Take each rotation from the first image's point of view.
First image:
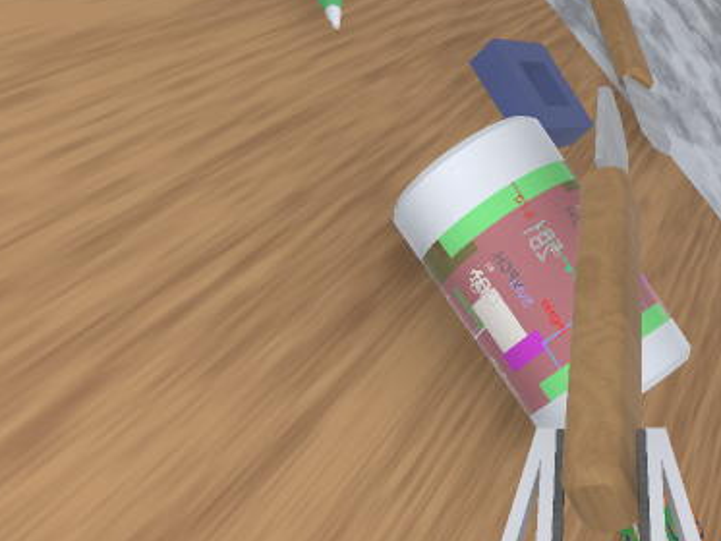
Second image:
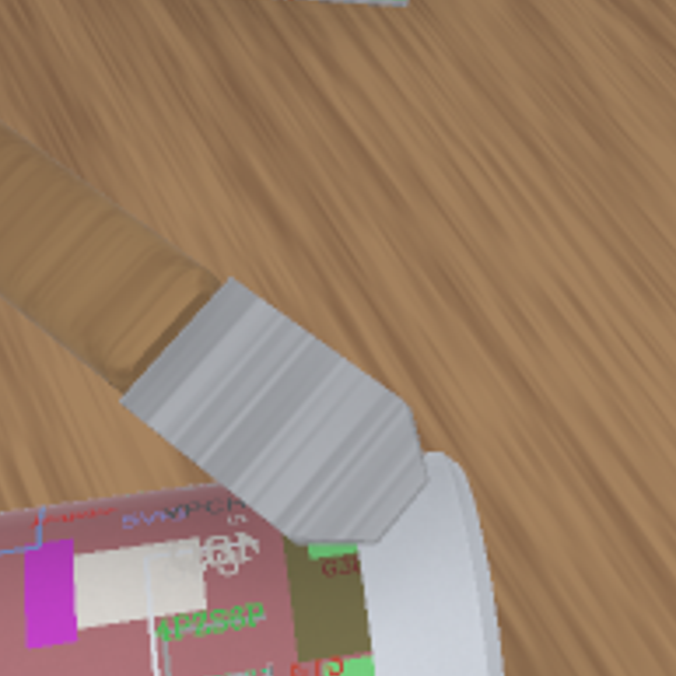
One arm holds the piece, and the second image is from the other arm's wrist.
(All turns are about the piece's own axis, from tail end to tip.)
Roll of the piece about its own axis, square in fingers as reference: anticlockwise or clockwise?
anticlockwise
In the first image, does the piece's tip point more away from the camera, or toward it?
away
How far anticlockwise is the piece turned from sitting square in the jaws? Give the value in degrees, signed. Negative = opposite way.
17
